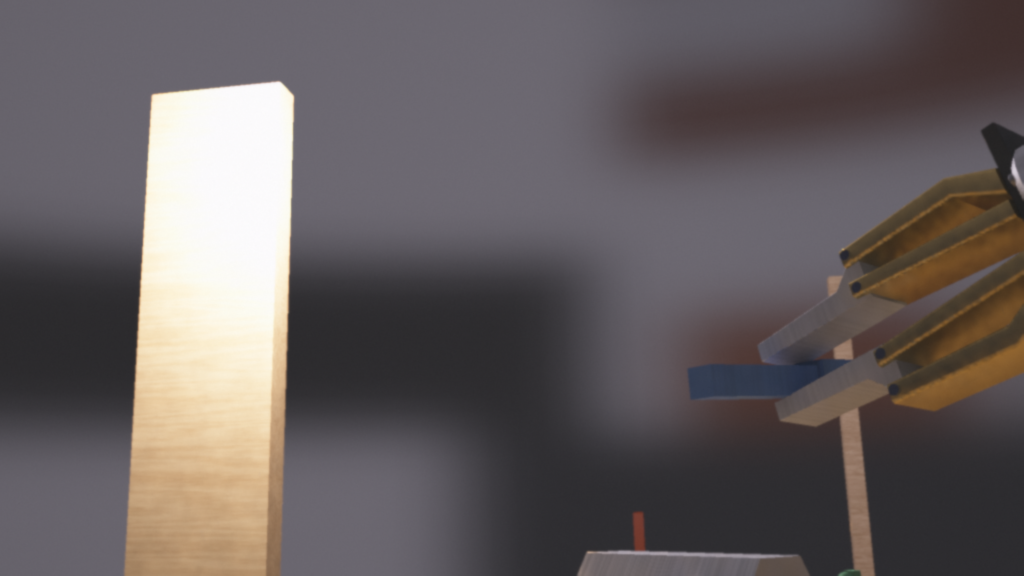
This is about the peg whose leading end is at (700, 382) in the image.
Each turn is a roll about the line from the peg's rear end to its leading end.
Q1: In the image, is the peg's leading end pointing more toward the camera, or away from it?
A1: toward
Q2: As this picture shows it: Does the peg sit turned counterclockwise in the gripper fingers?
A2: no
